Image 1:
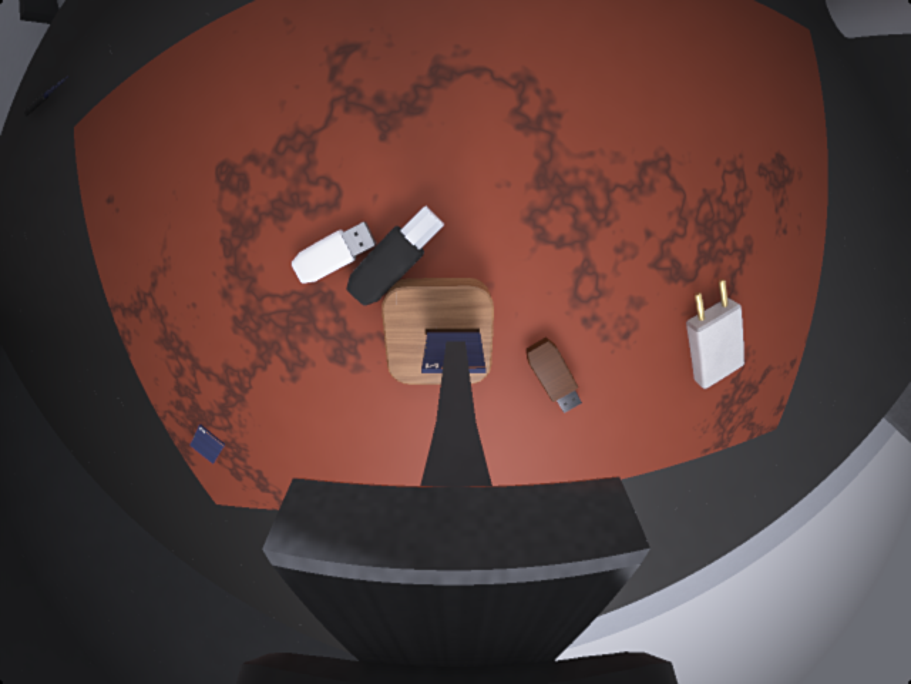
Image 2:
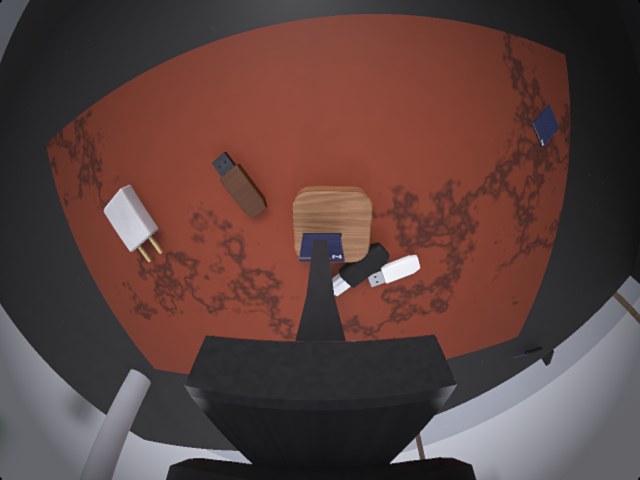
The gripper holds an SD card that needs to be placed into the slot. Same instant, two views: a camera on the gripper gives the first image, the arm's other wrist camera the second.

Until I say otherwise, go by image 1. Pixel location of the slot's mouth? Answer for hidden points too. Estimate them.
[452, 331]
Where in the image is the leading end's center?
[453, 334]
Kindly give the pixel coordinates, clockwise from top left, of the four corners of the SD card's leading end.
[427, 332], [480, 332], [480, 336], [427, 337]
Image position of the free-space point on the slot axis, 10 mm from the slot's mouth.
[452, 341]
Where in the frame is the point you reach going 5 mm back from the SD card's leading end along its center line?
[453, 339]
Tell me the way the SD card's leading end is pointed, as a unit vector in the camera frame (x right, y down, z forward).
[0.00, -0.44, 0.90]
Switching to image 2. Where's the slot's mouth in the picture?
[322, 235]
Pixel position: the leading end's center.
[321, 234]
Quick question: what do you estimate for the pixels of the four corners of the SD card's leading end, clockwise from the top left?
[302, 233], [340, 233], [340, 236], [302, 236]
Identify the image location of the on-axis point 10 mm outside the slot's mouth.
[322, 242]
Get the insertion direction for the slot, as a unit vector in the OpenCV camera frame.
[0.01, -0.45, 0.90]
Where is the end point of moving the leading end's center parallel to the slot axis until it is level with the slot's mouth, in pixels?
[321, 234]
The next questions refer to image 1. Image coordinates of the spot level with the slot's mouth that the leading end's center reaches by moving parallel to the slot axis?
[453, 333]
